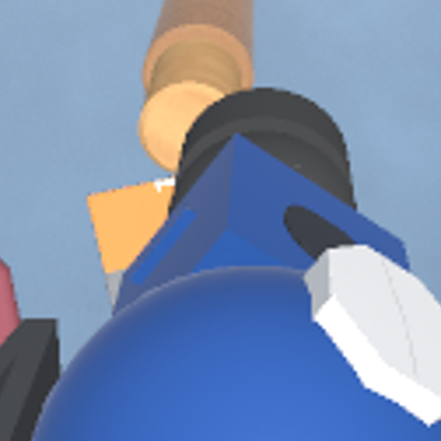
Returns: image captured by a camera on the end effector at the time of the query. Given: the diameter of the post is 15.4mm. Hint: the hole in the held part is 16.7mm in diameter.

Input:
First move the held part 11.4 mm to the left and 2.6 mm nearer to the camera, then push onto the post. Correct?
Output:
Yes. It's already straight, so go ahead.

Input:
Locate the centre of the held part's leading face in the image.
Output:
(264, 163)

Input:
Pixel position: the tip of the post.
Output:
(189, 132)

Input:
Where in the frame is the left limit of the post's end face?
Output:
(144, 130)

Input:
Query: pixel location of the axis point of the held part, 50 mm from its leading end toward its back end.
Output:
(256, 433)

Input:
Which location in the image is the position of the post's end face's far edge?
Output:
(187, 173)

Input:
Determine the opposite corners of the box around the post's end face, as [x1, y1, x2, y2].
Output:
[144, 91, 233, 173]

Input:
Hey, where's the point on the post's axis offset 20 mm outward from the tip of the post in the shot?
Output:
(178, 202)

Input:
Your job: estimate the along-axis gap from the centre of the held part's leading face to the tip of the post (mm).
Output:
3.3 mm

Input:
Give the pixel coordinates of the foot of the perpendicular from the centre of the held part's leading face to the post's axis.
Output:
(187, 143)

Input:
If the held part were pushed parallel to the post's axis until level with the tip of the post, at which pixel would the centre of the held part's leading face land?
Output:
(264, 153)
